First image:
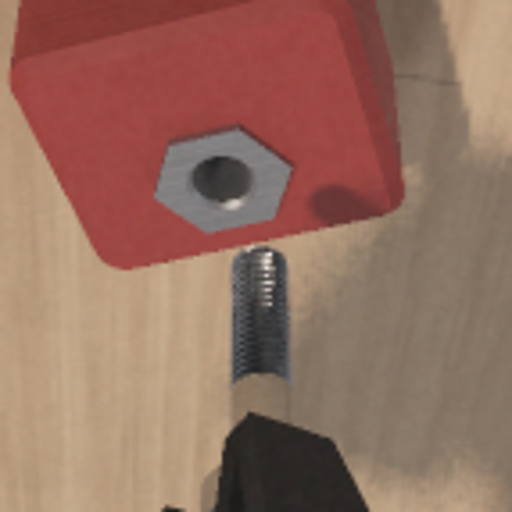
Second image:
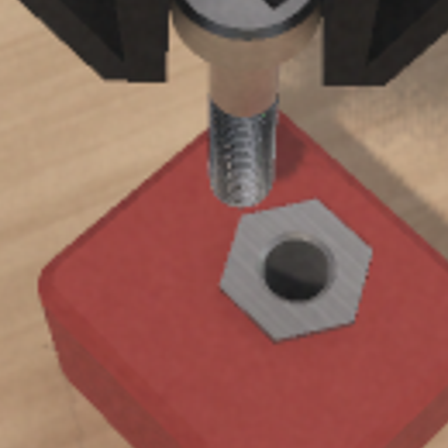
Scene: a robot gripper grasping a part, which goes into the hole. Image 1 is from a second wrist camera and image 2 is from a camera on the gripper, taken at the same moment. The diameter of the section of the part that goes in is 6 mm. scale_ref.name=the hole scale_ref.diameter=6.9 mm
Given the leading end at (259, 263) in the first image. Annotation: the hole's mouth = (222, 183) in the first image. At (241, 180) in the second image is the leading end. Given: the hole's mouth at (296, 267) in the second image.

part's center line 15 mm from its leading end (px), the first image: (260, 373)
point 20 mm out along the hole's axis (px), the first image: (221, 313)
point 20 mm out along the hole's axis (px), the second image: (305, 181)
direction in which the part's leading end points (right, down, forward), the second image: [-0.01, 0.45, 0.89]
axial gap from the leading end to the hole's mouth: 17 mm
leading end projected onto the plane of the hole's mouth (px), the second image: (239, 254)
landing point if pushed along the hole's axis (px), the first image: (258, 153)

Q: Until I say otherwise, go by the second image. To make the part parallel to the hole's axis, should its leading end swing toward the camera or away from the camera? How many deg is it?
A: 0°

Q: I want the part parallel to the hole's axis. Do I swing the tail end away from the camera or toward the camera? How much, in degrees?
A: 0°

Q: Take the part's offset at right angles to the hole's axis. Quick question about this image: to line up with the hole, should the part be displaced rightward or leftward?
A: It should be displaced rightward.

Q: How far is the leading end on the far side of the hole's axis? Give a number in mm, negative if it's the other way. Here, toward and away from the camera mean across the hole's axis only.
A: 1

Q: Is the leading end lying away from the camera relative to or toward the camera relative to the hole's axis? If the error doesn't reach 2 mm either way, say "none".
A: none
